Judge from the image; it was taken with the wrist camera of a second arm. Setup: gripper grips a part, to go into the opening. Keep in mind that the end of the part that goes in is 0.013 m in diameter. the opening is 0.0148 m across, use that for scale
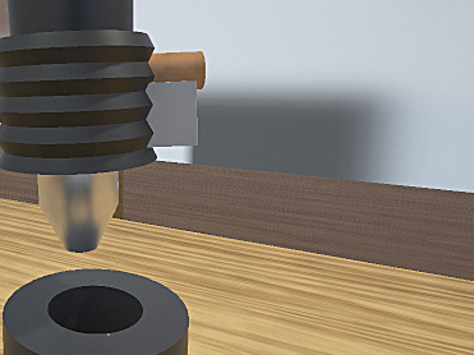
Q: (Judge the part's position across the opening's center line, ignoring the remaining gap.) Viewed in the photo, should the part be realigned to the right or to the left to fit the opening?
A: Right
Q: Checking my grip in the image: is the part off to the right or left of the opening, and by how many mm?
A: Left, 2.3 mm
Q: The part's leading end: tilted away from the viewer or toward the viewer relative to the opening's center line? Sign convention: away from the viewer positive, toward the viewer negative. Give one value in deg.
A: 0
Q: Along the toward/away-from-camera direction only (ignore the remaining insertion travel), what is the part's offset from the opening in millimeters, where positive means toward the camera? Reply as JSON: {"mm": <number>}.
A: {"mm": -5.1}
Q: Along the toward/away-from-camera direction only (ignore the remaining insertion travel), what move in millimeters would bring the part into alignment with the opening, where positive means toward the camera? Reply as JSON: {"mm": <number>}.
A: {"mm": 5.1}
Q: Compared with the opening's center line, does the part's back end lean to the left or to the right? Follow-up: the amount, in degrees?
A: 3° left
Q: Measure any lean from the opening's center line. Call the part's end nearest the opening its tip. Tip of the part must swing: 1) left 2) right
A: 1
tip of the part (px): (81,246)
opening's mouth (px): (95,307)
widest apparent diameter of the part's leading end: 34 px
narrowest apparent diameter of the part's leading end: 12 px
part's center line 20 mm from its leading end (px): (75,125)
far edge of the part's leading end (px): (81,240)
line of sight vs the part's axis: 69°
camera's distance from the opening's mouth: 7.5 cm
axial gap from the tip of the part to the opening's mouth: 7.9 mm
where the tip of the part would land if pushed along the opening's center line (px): (80,291)
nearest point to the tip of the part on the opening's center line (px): (95,258)
